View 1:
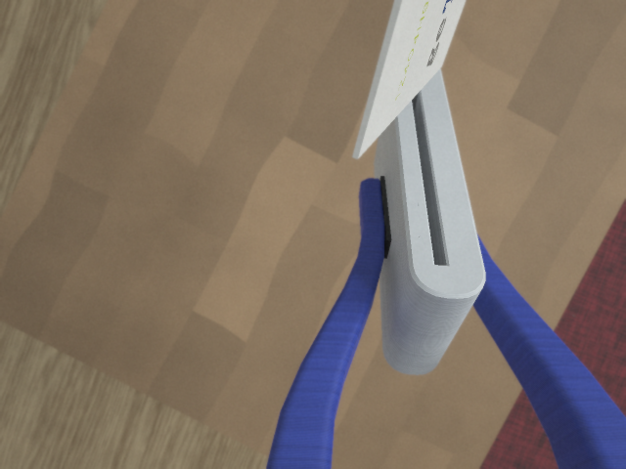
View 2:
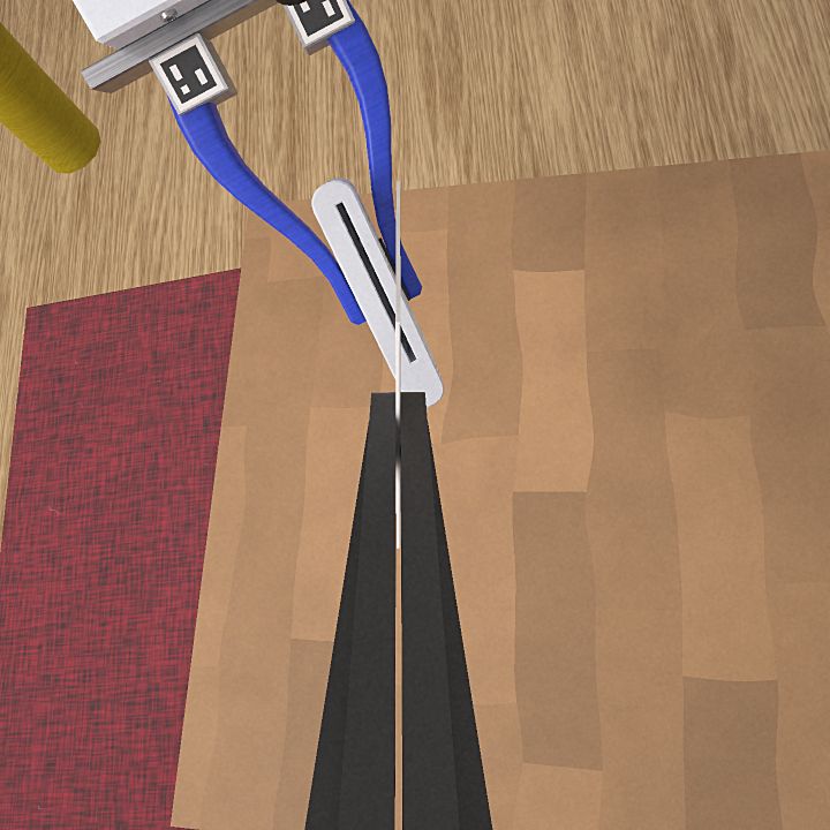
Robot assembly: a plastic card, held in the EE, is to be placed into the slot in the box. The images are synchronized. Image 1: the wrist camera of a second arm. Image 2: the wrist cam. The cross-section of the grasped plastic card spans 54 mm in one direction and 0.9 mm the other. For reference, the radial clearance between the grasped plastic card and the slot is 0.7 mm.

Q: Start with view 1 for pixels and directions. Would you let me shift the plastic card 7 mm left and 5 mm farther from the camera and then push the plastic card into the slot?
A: No. That move goes the wrong way. Tilt the plastic card's tail end 5° left and 14° closer to the camera, pivoting on its tip. Turn it 24° counterclockwise, as seen from its tail end. Move the plastic card 7 mm right and 5 mm farther from the camera. Then slide it straight in.
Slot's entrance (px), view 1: [425, 162]
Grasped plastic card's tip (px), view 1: [407, 102]
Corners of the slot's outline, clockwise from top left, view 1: [410, 89], [419, 90], [447, 263], [434, 263]
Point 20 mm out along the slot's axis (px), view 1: [448, 83]
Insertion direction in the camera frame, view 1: [-0.02, 0.62, 0.79]
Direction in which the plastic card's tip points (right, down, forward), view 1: [-0.18, 0.75, 0.64]
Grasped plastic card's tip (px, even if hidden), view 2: [398, 273]
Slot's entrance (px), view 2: [378, 285]
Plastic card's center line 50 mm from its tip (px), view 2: [398, 357]
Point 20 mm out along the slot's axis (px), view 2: [379, 296]
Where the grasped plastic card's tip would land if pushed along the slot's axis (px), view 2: [395, 265]
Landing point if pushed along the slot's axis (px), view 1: [392, 171]

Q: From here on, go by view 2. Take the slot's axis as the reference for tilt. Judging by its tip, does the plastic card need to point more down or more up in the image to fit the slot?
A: down

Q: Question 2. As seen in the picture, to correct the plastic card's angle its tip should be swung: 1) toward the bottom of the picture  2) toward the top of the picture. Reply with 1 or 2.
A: 1
